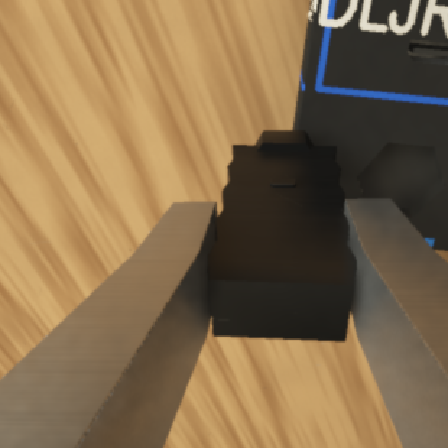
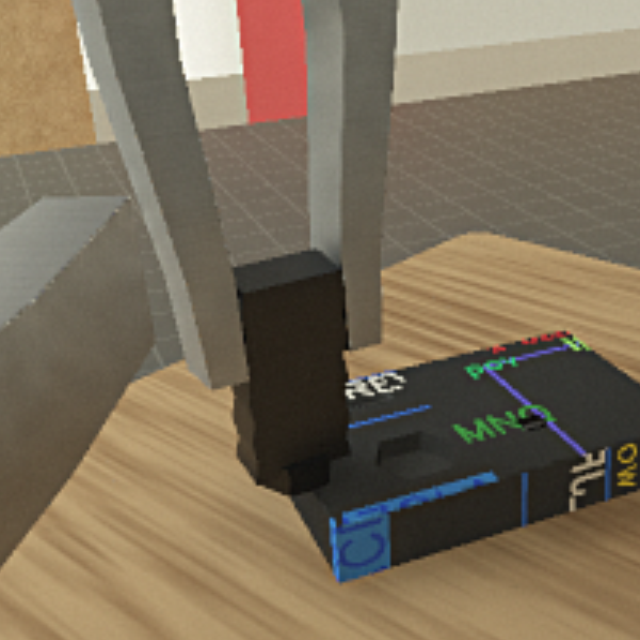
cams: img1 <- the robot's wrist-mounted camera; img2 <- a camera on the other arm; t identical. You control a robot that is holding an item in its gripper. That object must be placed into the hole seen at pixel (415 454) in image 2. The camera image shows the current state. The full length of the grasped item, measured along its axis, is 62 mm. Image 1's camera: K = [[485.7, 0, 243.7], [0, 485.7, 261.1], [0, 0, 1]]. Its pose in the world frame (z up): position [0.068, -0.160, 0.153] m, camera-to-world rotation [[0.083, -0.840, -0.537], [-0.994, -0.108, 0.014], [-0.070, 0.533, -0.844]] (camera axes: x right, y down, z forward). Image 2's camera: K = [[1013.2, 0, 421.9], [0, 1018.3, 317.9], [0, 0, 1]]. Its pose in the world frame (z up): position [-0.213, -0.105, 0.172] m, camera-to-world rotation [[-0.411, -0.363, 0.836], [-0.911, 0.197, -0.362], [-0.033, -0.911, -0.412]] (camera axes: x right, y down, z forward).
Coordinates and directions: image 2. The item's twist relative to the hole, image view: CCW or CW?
CCW

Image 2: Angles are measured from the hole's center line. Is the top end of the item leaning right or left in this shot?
Right.

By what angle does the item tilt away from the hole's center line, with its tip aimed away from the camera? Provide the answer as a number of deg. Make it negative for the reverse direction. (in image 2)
+5

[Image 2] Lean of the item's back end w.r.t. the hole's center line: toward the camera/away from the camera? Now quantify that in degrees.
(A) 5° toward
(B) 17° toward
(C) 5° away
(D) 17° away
A

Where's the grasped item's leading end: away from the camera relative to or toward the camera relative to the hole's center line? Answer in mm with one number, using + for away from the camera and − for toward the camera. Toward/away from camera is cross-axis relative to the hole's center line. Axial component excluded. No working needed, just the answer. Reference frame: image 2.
-8.0

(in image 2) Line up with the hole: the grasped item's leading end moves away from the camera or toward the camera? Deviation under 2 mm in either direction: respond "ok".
away

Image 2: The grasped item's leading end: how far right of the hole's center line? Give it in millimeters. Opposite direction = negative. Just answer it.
-33.8

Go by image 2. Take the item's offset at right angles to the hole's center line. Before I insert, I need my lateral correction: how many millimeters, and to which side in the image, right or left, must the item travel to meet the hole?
33.8 mm, right
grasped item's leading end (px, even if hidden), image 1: [283, 161]
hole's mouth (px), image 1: [401, 181]
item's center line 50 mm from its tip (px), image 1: [280, 271]
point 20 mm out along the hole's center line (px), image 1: [416, 212]
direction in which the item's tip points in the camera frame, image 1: [0.08, -0.61, 0.79]
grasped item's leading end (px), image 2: [295, 473]
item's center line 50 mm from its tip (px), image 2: [284, 312]
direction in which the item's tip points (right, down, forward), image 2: [-0.01, 0.87, 0.49]
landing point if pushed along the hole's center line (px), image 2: [295, 479]
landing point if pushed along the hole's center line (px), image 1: [283, 158]
